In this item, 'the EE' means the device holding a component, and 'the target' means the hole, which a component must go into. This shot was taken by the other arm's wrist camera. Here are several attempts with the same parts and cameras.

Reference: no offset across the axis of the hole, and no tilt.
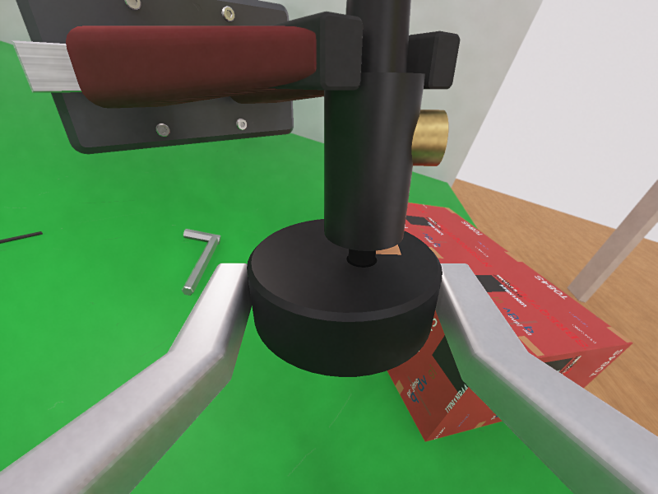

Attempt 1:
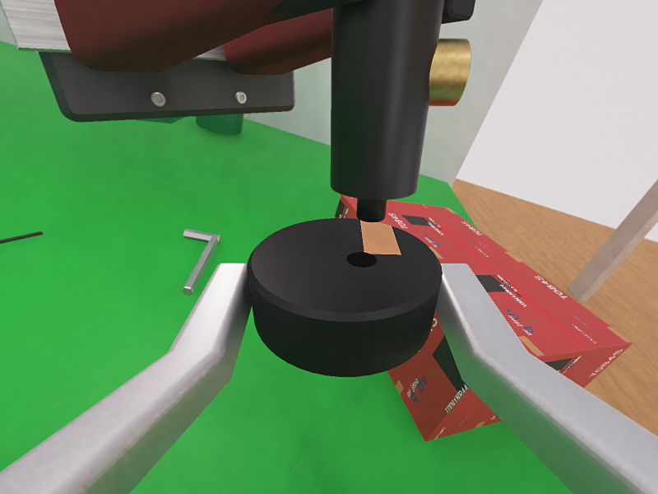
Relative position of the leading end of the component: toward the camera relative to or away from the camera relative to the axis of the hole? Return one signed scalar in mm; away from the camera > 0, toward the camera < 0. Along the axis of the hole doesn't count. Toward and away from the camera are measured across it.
-0.4
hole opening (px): (361, 259)
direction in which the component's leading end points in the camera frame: [-0.01, 0.88, 0.47]

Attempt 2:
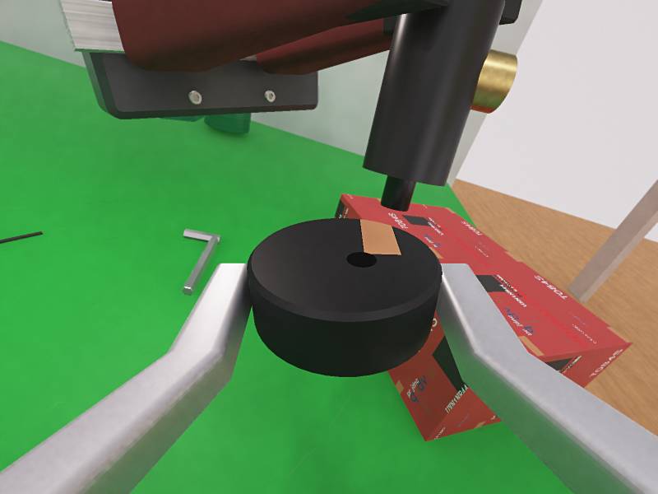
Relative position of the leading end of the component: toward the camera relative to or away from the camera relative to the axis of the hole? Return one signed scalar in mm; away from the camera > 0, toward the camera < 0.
2.3
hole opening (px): (361, 259)
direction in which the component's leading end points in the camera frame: [-0.20, 0.92, 0.33]

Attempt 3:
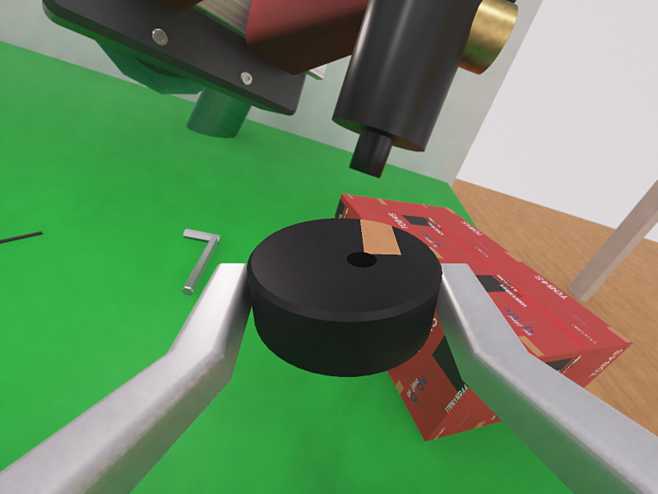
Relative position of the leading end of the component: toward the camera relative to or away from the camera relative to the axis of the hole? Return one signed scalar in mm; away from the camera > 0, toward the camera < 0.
-5.5
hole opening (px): (361, 259)
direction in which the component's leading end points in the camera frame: [-0.32, 0.91, 0.26]

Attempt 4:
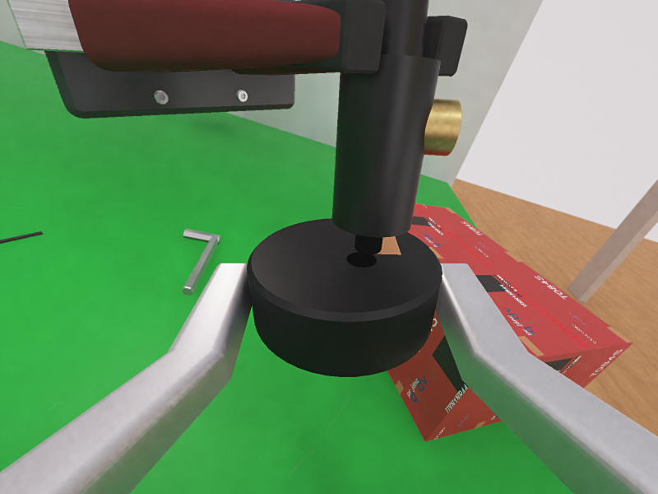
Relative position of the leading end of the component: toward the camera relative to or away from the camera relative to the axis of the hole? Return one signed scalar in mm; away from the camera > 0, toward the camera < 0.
1.2
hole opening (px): (361, 259)
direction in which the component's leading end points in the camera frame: [-0.05, 0.89, 0.44]

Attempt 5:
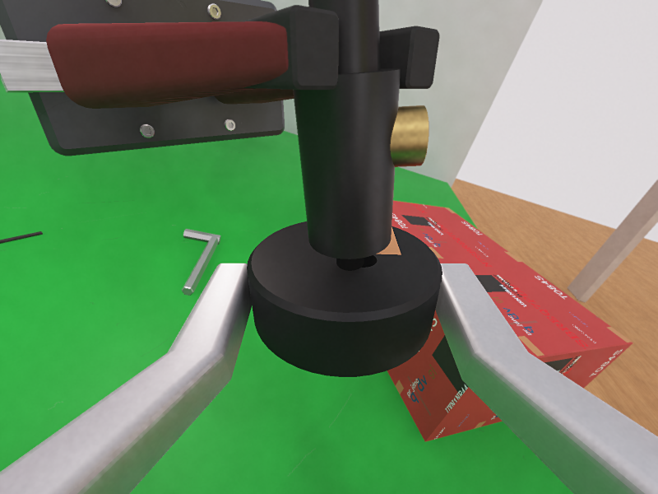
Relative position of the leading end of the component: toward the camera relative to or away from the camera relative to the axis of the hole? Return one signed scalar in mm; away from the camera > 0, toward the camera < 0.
-2.7
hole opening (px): (361, 259)
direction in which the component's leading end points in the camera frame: [0.06, 0.85, 0.52]

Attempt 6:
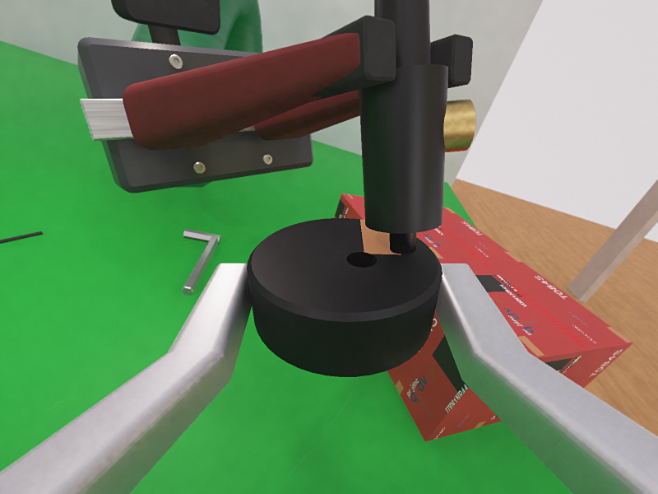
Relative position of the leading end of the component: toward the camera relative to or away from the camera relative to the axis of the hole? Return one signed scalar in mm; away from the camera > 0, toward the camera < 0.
5.6
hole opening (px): (361, 259)
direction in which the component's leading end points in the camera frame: [0.09, 0.94, 0.33]

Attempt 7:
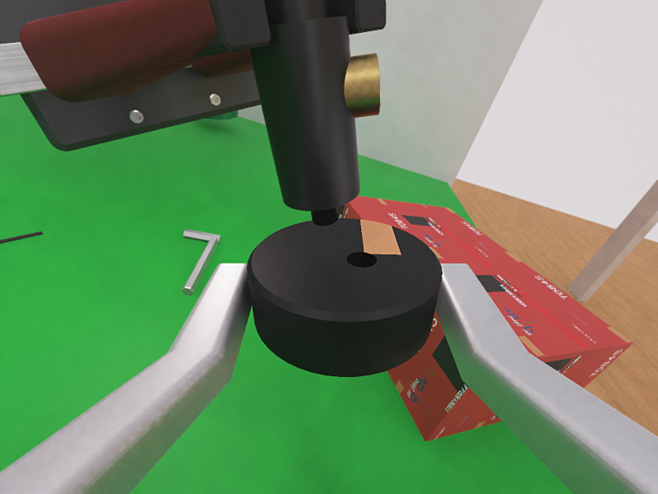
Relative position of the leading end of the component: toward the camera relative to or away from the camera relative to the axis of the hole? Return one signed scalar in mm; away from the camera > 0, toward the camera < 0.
5.0
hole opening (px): (361, 259)
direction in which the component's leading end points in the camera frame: [0.12, 0.82, 0.55]
